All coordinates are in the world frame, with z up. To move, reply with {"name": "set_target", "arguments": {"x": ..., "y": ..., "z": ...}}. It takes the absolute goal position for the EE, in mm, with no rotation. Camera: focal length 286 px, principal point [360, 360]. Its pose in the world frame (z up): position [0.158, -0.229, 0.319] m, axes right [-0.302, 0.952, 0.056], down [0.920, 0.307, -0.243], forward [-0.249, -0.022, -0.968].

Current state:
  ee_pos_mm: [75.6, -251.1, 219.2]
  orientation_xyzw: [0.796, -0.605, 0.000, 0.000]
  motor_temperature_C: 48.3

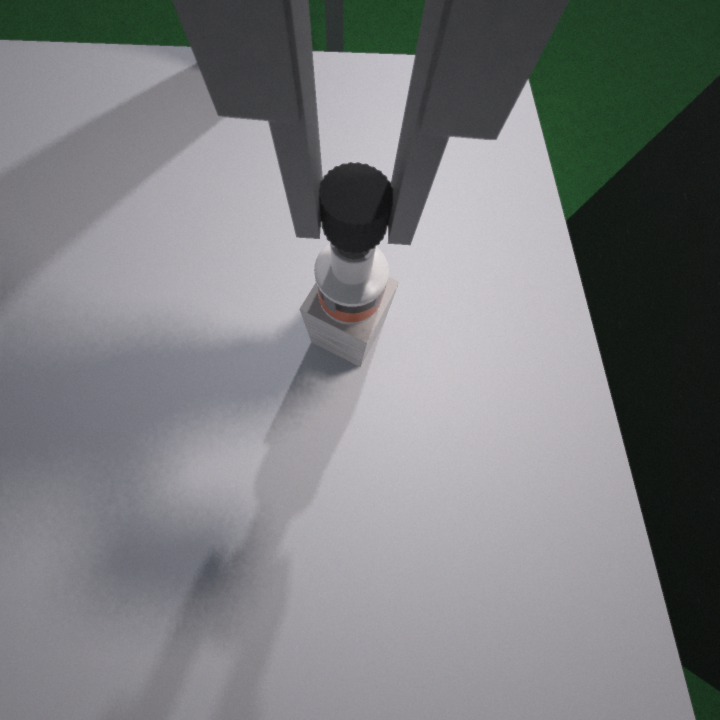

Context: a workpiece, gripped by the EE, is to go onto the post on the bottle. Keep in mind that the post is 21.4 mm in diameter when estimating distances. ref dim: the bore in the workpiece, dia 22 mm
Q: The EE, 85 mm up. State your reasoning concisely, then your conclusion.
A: Now at [75.6, -251.1, 219.2]
Move by [0.0, 0.0, 85.0]
x: 75.6 + 0.0 = 75.6
y: -251.1 + 0.0 = -251.1
z: 219.2 + 85.0 = 304.2
=> {"name": "set_target", "arguments": {"x": 75.6, "y": -251.1, "z": 304.2}}
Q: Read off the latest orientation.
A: [0.796, -0.605, 0.000, 0.000]
